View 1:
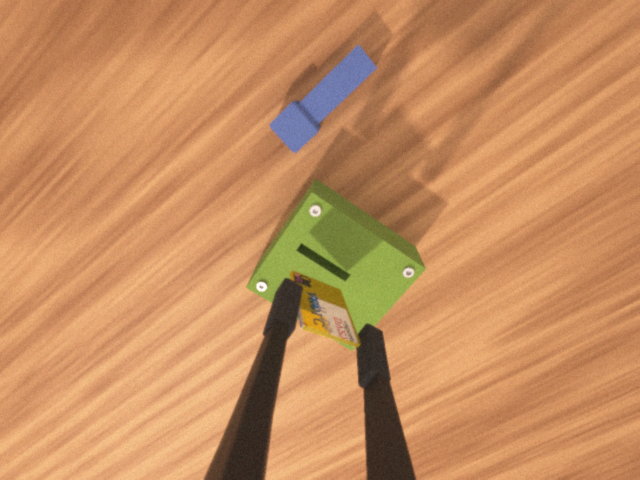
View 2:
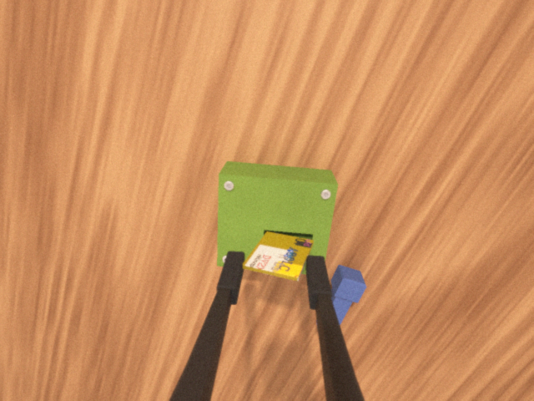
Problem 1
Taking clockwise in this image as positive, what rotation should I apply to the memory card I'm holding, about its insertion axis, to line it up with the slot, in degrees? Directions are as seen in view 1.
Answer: +3°

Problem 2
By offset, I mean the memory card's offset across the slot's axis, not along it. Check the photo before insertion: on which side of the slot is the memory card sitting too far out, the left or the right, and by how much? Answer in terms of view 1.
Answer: The left, 2.4 mm

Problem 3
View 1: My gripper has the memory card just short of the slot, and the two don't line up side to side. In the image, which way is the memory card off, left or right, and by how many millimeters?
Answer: Left, 2.4 mm

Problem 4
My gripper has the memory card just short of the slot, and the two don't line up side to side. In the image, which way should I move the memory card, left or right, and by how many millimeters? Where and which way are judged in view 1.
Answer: Right, 2.4 mm

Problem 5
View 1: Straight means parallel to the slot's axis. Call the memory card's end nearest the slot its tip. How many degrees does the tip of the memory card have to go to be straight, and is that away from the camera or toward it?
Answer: 7°, away from the camera

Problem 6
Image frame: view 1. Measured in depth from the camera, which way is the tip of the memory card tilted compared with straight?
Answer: Toward the camera

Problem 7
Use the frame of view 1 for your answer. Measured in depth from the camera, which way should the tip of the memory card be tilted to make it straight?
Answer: Away from the camera

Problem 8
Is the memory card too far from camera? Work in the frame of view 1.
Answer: Yes

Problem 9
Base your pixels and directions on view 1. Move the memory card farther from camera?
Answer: No

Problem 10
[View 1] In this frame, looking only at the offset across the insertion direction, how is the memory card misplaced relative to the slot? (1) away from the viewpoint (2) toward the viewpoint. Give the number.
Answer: 1

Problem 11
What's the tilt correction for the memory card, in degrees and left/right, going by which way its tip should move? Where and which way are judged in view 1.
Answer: 14° right

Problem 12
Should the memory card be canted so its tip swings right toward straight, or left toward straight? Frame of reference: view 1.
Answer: Right

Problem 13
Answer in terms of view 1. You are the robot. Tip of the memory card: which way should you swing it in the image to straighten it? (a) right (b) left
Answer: a
